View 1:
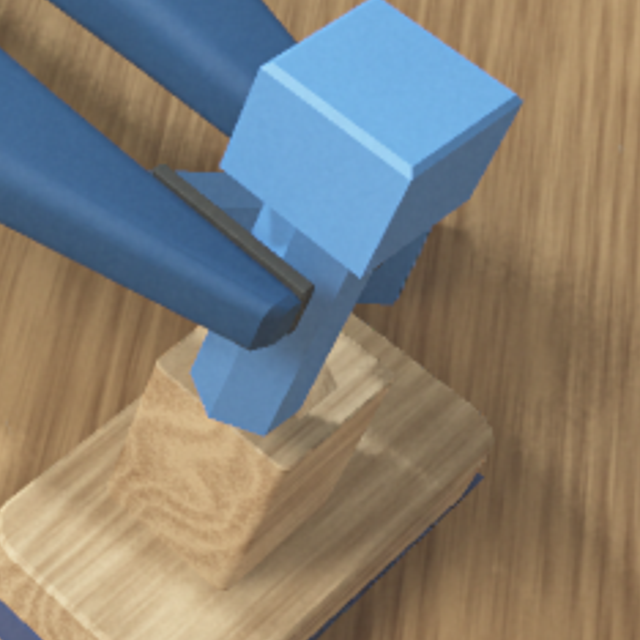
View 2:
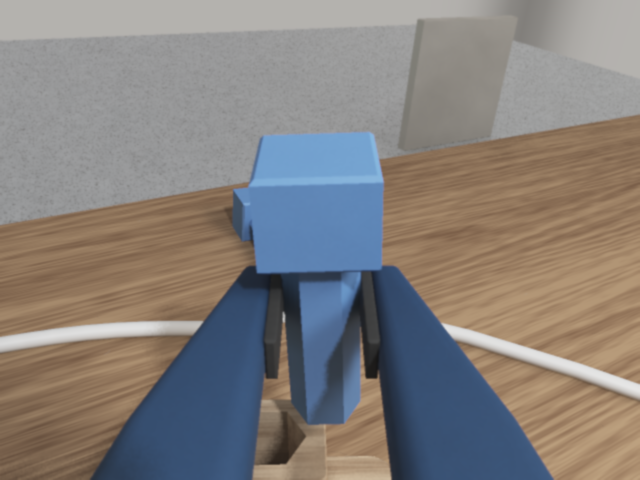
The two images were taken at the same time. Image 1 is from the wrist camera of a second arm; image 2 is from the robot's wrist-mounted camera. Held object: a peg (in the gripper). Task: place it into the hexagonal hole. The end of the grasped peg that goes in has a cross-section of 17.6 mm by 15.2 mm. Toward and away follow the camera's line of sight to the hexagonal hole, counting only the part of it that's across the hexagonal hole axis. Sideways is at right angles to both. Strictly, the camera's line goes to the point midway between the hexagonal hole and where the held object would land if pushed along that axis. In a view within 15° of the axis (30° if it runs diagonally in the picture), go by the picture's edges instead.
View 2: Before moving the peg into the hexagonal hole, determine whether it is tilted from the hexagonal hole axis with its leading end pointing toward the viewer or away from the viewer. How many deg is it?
0°
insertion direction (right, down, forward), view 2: [0.00, 0.86, 0.50]
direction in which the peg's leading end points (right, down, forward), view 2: [0.03, 0.86, 0.51]
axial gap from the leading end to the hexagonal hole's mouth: 10 mm
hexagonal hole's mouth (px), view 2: [266, 437]
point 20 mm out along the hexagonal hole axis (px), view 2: [263, 378]
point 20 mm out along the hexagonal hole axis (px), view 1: [312, 291]

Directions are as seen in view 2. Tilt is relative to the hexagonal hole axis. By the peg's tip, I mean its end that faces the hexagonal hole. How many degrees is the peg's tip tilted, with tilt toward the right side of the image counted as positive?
2°

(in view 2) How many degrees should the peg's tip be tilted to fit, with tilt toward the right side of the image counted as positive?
-2°
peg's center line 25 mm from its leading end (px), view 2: [322, 322]
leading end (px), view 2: [325, 401]
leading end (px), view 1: [244, 390]
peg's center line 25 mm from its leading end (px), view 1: [294, 286]
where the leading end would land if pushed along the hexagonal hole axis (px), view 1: [228, 426]
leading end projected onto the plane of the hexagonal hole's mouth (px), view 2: [325, 429]

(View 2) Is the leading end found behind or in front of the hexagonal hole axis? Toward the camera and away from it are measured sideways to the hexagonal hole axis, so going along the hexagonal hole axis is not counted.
behind

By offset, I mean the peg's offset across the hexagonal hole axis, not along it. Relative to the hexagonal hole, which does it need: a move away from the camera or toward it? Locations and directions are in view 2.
toward
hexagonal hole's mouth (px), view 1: [276, 368]

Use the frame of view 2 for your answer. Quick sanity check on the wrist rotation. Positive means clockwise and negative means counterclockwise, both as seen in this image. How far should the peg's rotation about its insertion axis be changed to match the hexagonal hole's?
-2°

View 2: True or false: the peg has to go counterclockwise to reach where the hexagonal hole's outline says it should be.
True.

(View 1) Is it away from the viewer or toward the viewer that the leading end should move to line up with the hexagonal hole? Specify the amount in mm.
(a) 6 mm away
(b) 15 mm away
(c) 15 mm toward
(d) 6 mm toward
b

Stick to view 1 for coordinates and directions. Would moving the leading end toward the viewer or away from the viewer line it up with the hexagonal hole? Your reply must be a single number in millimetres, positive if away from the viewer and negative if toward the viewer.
15
